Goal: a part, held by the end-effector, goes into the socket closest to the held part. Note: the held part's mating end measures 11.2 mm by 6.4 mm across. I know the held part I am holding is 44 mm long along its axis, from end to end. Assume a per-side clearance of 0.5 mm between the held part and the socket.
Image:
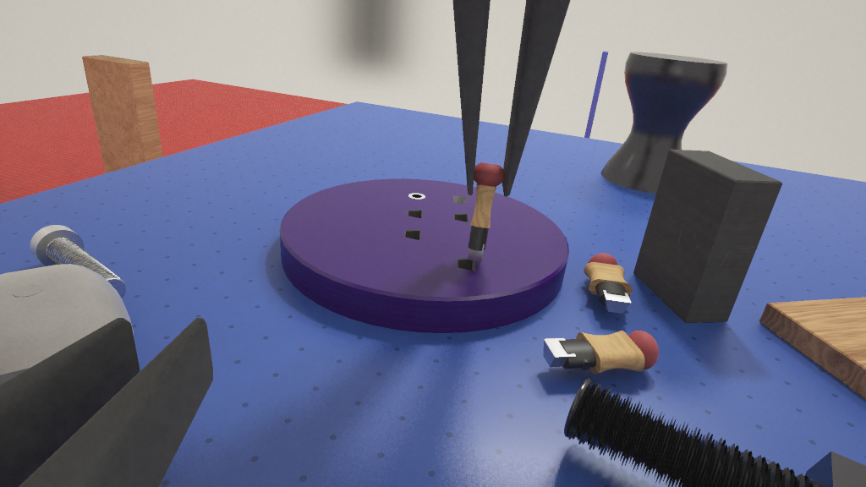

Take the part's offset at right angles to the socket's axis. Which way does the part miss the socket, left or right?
right
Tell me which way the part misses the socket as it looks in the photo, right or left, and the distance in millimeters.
Right, 3.8 millimeters
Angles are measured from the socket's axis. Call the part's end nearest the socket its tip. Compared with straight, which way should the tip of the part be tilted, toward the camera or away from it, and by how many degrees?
Away from the camera, 15°
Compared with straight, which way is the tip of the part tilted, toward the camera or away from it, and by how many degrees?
Toward the camera, 15°
